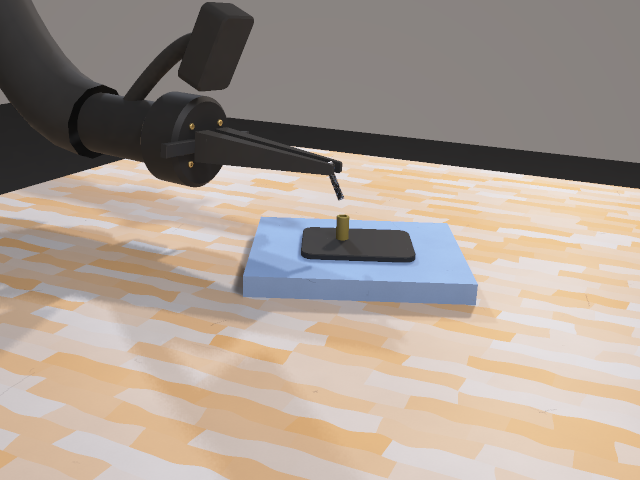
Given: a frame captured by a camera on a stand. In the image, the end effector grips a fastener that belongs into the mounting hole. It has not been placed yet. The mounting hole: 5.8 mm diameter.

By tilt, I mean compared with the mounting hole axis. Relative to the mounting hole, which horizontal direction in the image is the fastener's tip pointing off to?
Right

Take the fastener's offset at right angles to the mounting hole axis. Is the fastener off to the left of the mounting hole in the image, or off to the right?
It's off to the left.

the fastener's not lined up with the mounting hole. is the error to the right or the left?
to the left

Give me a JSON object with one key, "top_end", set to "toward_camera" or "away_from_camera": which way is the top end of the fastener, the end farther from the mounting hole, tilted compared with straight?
{"top_end": "away_from_camera"}

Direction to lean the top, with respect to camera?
Toward the camera.

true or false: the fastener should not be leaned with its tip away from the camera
false
